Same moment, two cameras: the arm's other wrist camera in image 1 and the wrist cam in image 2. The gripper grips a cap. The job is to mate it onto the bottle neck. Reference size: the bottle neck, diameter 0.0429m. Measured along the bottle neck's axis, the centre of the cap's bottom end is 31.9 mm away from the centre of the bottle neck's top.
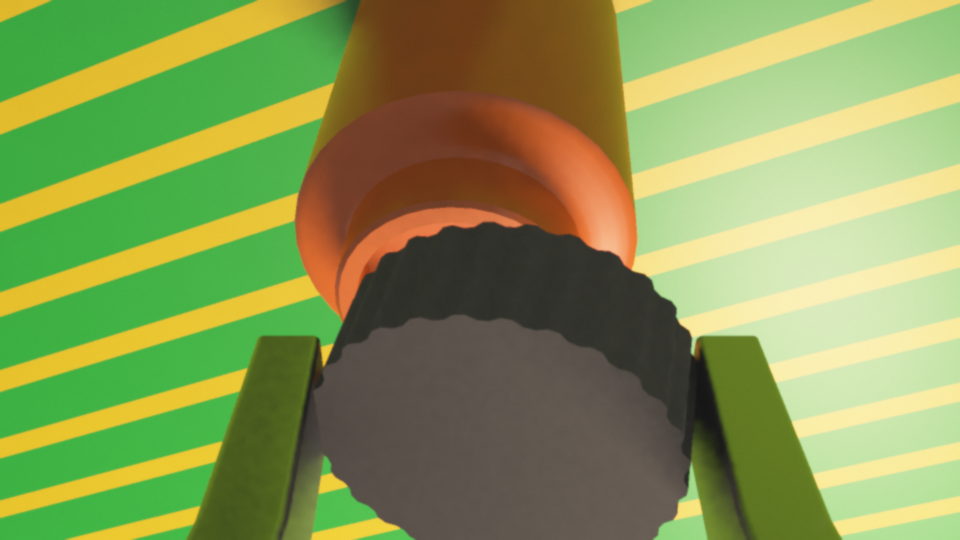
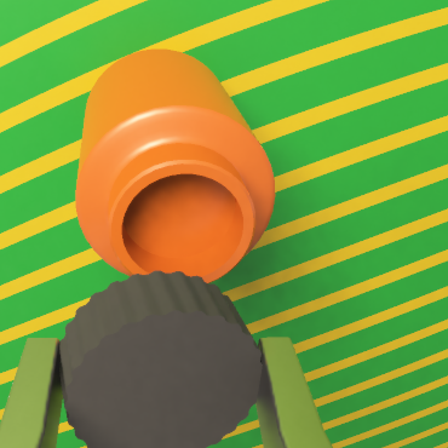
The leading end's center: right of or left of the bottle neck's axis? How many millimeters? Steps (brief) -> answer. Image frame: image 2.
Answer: Leading end at (152, 352), bottle neck at (183, 229)
Gap along the axis ≈ 31.9 mm
Pushed straight on, it lands at (145, 282)
Its miss has a component of 45.4 px left
Scale that way ≈ 3.41 px/mm
Offset = 45.4 / 3.41 = 13.3 mm
Final answer: 13.3 mm left
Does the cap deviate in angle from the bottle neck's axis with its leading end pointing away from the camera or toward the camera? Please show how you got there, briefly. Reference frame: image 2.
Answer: If it were straight, the cap would be seen about 42° from end-on
It's seen about 40° from end-on
Its rear end leans 42 - 40 = 2° toward the camera, so its leading end points away from the camera
Final answer: away
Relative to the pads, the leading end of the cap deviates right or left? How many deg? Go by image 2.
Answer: 12° left
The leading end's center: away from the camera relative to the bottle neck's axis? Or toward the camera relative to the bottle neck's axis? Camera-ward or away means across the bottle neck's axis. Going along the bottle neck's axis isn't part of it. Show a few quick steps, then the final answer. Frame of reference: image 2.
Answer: Image 2: leading end at (152, 352), bottle neck at (183, 229)
Image 1: leading end at (518, 360), bottle neck at (458, 305)
Let g be the gap along the axis, d the offset away from image 2's camera, and s the offset to the right in image 2
s ≈ -13.3 mm
In image 2 it looks 28.9 mm out along the axis: 0.5 g + 0.86 d + 0.07 s = 28.9
In image 1 it looks 6.6 mm out along the axis: 0.65 g - 0.74 d + 0.18 s = 6.6
Solving: g = 32.1 mm, d = 16.0 mm
Final answer: away
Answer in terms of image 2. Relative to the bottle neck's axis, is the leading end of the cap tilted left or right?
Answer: left
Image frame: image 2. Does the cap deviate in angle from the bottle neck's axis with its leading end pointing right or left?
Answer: left
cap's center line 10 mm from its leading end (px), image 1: (505, 414)
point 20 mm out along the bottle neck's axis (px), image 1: (449, 388)
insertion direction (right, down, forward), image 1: [0.05, -0.62, 0.78]
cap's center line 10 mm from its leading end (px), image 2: (160, 377)
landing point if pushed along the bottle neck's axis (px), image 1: (524, 223)
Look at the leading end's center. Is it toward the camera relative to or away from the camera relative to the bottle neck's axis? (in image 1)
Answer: toward
